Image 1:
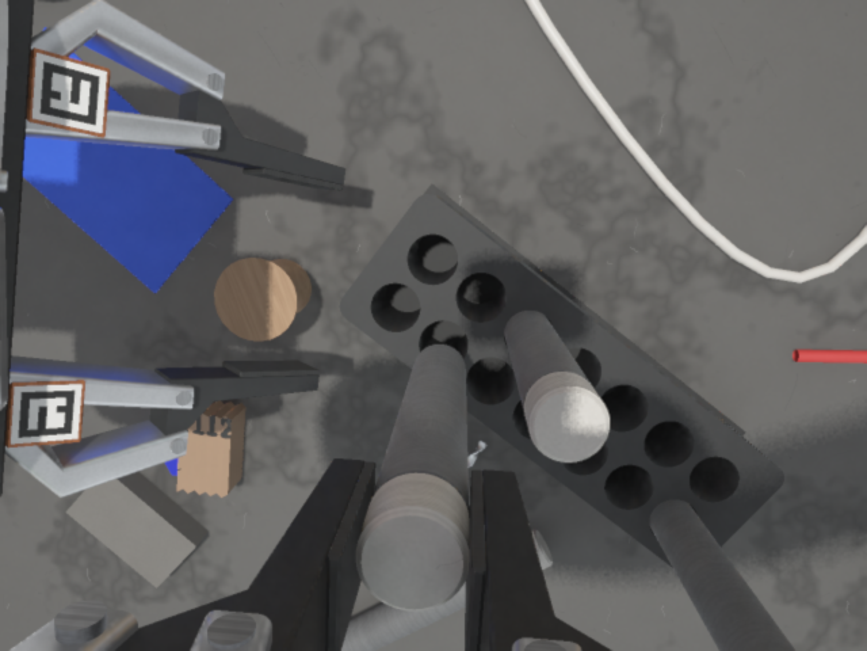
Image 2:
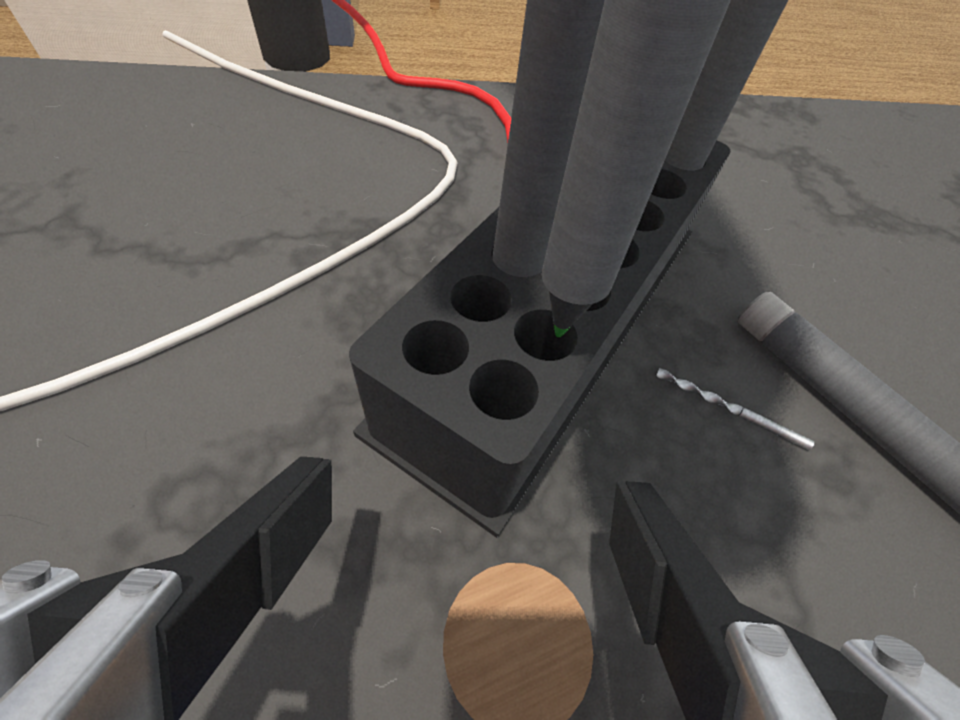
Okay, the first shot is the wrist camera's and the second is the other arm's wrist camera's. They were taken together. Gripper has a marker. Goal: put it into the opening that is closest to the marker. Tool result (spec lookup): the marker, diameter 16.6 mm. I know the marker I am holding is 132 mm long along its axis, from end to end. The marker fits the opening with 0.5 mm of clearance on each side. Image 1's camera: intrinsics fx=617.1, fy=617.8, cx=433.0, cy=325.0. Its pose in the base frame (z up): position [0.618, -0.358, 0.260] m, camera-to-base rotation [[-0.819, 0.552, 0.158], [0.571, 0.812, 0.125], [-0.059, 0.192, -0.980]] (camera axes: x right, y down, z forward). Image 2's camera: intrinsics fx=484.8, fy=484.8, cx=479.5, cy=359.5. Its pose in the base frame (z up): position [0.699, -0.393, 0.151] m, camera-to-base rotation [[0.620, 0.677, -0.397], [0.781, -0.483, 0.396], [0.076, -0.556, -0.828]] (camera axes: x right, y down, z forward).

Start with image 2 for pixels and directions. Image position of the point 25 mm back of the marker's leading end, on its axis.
(579, 268)
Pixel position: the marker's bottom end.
(558, 334)
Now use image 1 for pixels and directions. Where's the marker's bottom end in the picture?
(441, 354)
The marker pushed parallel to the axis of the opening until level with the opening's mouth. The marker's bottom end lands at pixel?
(441, 353)
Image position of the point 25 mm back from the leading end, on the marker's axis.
(439, 372)
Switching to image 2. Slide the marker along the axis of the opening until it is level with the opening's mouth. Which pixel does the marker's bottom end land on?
(558, 335)
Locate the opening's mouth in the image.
(545, 334)
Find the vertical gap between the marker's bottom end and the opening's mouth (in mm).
1
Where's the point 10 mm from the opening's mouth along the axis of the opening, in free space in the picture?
(553, 310)
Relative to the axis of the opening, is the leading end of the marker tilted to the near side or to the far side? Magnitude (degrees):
0.4° to the near side
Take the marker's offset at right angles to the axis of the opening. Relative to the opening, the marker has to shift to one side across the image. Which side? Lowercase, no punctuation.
left
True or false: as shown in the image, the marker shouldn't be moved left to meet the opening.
False
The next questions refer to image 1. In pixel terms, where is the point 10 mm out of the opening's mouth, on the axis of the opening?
(442, 351)
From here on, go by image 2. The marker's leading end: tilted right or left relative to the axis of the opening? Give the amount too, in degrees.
1.0° right
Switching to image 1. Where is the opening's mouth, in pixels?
(443, 344)
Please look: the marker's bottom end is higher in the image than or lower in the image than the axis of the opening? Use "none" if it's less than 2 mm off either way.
Lower
